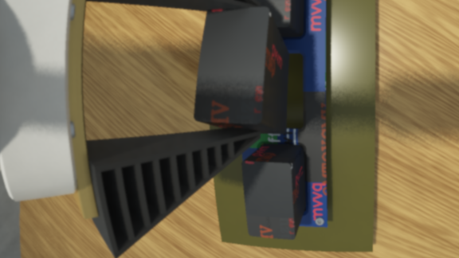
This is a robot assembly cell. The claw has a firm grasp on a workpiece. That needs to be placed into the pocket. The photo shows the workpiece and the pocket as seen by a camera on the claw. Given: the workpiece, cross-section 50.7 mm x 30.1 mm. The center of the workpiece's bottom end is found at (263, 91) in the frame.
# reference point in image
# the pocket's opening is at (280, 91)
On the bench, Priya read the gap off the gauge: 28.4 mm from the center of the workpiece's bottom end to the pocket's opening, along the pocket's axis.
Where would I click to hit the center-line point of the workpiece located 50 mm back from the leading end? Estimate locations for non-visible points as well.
(238, 69)
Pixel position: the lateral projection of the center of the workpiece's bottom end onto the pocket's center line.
(269, 94)
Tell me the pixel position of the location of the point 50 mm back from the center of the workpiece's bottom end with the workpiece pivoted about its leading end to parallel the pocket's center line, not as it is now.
(232, 98)
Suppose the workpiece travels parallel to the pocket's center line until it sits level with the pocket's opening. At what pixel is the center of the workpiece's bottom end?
(274, 88)
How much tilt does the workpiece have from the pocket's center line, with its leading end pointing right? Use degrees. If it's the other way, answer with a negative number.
-3
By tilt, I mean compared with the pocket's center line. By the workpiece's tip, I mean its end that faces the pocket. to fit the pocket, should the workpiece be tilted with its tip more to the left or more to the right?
right
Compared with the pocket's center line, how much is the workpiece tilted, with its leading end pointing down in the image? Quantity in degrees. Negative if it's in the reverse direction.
15
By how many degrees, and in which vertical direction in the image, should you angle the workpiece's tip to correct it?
15° up
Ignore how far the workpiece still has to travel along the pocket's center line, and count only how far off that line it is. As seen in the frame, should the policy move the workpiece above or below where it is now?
Below
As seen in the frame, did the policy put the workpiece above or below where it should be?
Above
